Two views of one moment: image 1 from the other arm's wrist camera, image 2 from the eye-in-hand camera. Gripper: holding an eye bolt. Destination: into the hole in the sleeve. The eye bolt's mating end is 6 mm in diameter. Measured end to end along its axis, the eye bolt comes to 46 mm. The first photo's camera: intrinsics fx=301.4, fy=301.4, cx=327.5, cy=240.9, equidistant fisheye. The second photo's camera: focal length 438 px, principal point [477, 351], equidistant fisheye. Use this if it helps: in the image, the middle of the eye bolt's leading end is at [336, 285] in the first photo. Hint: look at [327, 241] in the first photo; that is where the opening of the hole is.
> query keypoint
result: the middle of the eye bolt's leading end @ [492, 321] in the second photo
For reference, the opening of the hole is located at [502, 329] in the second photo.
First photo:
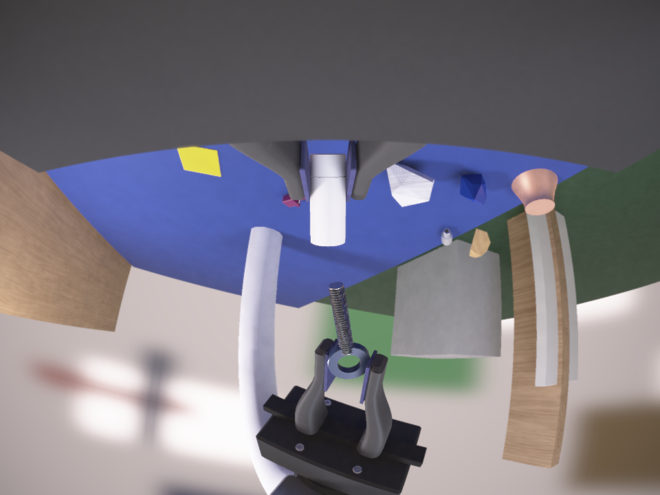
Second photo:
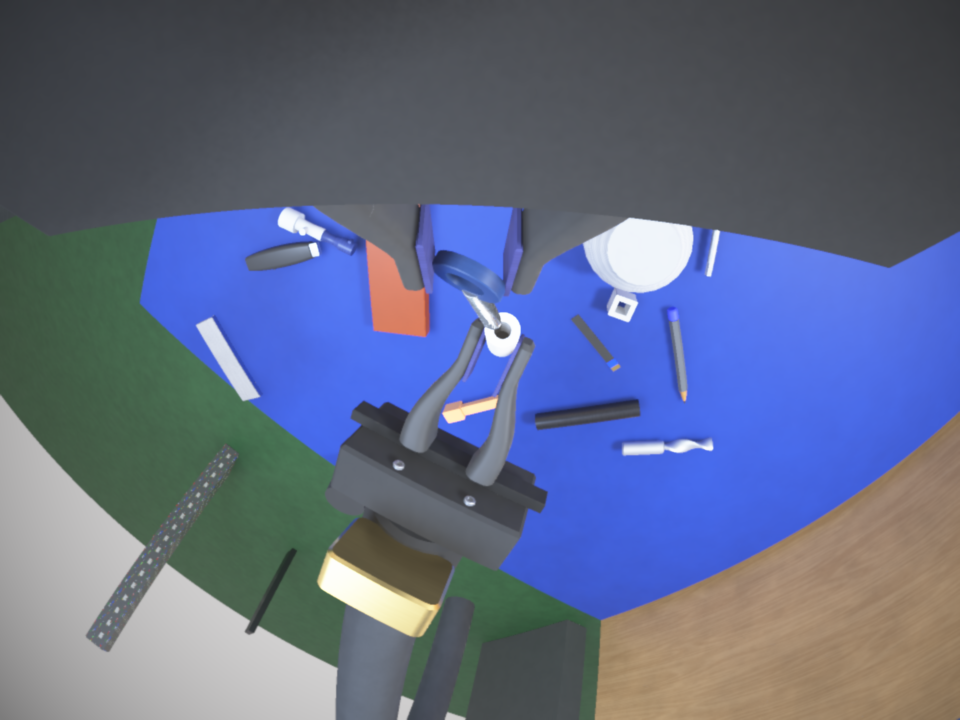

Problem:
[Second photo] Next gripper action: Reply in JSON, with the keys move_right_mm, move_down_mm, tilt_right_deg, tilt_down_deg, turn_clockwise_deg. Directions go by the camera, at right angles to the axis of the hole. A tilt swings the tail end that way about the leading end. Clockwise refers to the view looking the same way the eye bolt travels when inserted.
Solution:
{"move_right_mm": 3.2, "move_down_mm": 0.1, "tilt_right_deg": 8, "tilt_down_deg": 5, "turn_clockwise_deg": 0}
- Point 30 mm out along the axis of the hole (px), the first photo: [327, 315]
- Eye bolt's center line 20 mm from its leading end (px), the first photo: [343, 329]
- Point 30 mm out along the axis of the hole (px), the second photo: [503, 312]
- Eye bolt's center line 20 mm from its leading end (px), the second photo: [481, 300]
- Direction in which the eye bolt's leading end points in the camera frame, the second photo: [0.18, 0.21, 0.96]
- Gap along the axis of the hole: 16.3 mm
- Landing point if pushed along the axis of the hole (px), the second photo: [493, 329]
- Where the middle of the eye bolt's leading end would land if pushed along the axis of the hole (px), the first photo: [336, 242]
